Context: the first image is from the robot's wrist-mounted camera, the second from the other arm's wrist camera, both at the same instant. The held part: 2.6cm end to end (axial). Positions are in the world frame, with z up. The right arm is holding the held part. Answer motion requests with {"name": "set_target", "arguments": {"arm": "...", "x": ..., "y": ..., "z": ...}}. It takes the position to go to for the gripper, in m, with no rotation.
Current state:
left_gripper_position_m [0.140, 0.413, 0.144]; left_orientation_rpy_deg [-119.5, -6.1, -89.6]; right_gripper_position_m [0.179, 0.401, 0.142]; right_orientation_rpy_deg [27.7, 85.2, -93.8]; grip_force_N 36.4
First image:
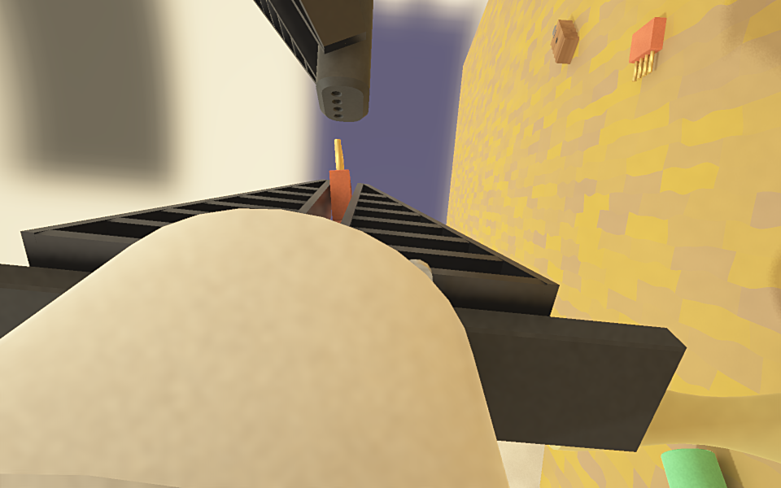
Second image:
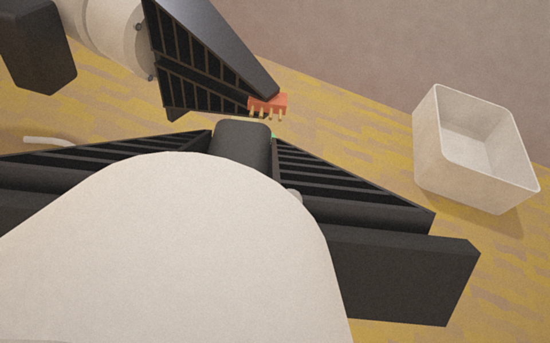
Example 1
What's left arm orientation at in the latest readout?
[-119.5, -6.1, -89.6]

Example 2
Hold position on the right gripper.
{"name": "set_target", "arguments": {"arm": "right", "x": 0.179, "y": 0.401, "z": 0.142}}
